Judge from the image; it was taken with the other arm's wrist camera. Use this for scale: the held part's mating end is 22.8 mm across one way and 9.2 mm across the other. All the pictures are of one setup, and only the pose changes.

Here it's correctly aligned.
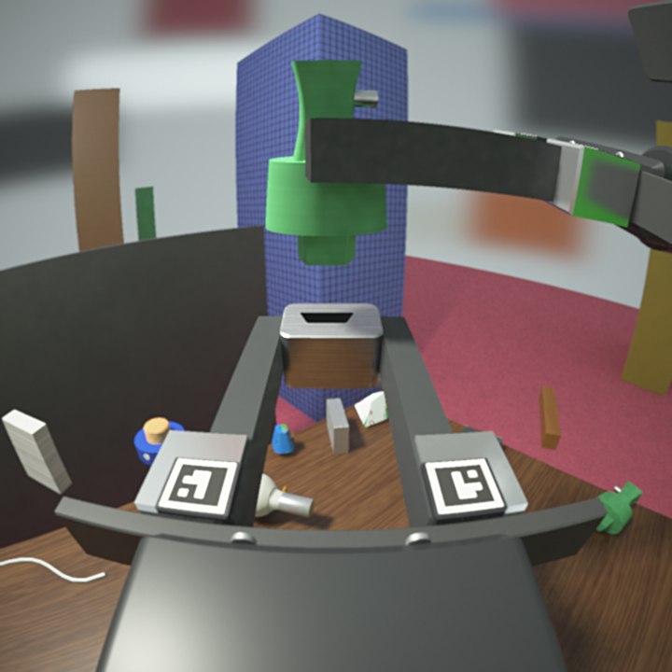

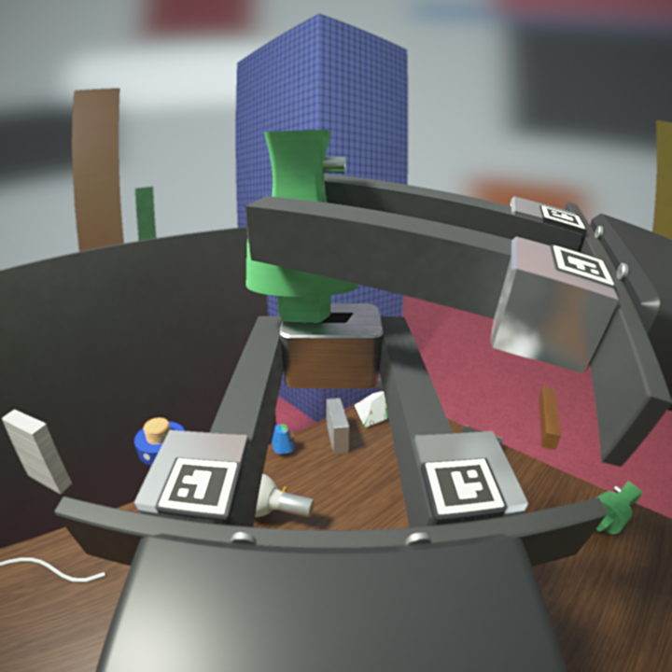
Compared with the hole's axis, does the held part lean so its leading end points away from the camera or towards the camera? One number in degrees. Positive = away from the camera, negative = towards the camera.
-6
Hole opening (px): (326, 317)
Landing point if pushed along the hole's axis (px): (302, 319)
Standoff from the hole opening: 0.7 mm

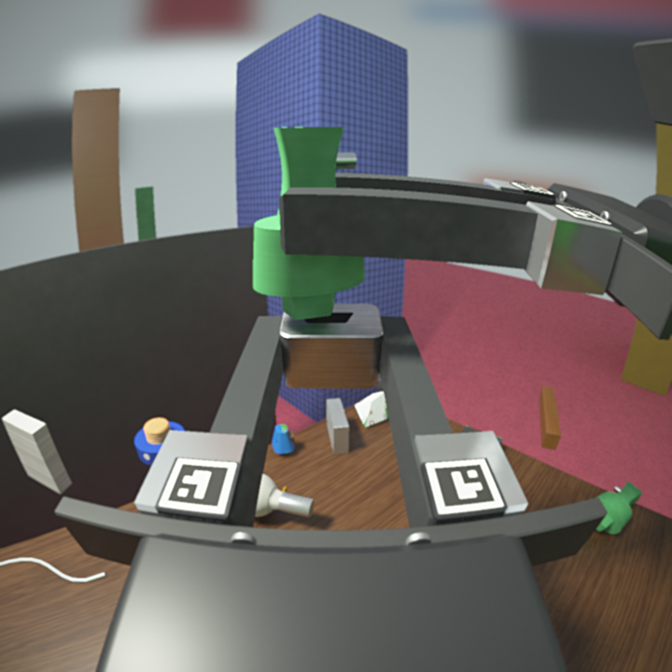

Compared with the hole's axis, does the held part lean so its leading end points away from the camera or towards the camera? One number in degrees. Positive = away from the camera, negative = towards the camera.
-1
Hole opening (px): (326, 317)
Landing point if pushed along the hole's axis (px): (310, 317)
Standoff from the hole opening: 2.2 mm
